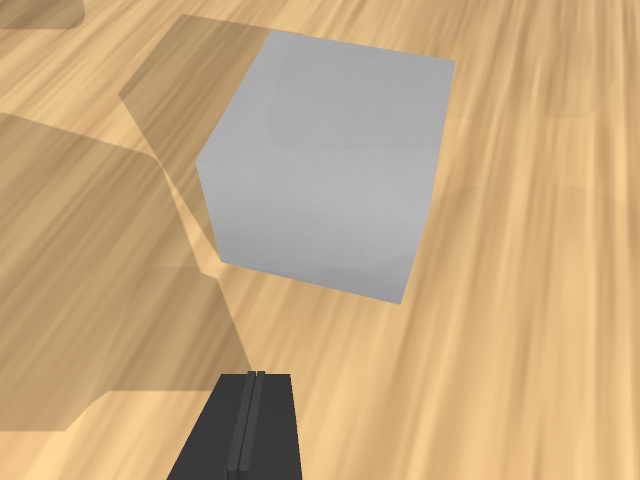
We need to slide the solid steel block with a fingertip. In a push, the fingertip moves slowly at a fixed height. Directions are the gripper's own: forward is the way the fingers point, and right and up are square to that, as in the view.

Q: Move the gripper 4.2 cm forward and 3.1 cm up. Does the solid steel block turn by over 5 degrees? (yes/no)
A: yes
